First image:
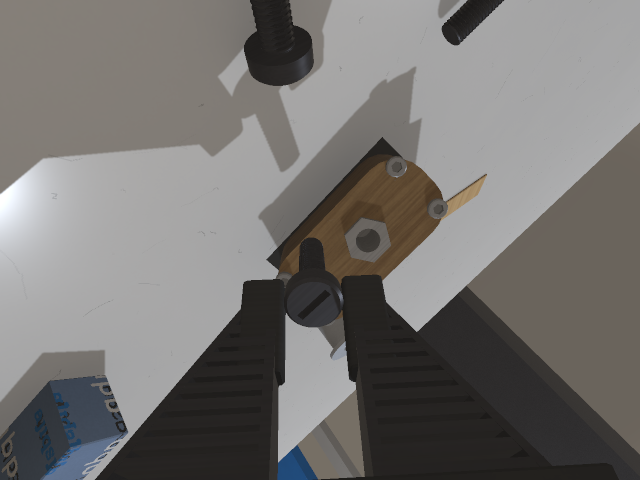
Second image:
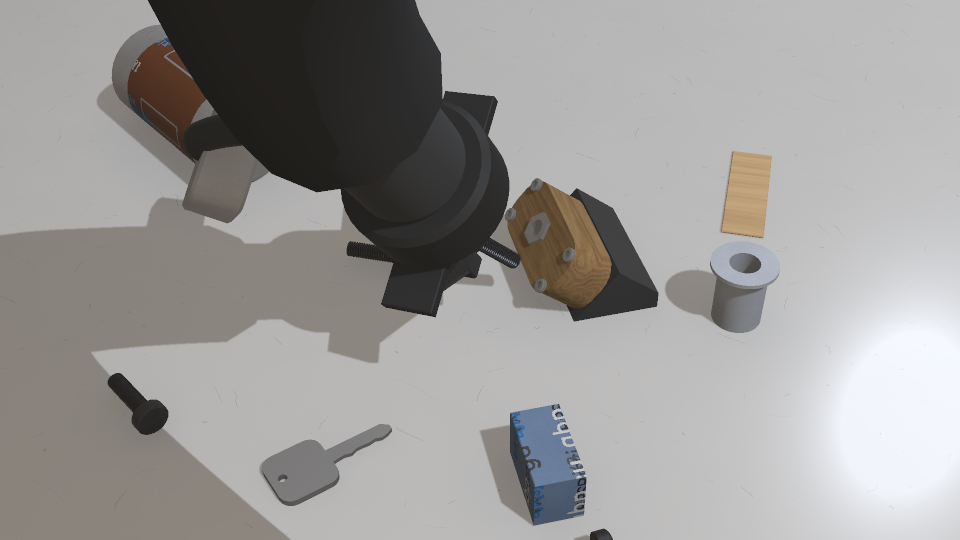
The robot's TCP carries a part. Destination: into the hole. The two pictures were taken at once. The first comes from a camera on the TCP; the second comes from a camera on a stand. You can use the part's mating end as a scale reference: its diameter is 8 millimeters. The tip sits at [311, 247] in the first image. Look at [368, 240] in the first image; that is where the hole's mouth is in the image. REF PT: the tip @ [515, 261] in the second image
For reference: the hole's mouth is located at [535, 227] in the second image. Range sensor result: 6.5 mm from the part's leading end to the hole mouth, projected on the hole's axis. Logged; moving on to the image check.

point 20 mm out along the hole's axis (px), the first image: [378, 259]
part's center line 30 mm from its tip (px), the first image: [313, 296]
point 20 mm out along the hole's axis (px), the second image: [505, 212]
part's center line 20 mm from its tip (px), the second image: [487, 245]
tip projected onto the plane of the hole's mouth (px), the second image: [525, 266]
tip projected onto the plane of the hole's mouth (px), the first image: [311, 242]

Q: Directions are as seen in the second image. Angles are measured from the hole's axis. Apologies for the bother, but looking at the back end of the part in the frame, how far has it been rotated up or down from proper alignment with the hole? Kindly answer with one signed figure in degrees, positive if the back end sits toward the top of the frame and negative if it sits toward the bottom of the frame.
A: +3°

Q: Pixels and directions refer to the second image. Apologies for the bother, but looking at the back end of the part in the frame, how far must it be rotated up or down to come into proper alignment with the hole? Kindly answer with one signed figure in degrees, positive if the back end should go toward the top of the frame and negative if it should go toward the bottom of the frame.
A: -3°

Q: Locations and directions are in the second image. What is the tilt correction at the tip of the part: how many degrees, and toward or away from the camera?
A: 8° toward the camera

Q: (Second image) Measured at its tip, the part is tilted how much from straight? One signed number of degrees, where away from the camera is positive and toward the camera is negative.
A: +8°

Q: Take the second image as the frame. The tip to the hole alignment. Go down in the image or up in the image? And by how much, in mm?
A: up, 19.0 mm

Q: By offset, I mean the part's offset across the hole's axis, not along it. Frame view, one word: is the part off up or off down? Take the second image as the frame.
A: down

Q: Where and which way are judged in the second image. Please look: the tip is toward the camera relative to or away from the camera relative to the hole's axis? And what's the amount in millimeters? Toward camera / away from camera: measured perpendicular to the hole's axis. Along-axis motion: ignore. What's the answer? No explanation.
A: toward, 6.3 mm

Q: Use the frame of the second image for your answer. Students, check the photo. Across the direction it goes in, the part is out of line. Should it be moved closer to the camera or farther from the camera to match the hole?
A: Farther

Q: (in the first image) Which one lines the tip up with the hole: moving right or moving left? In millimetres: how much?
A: right, 19.3 mm
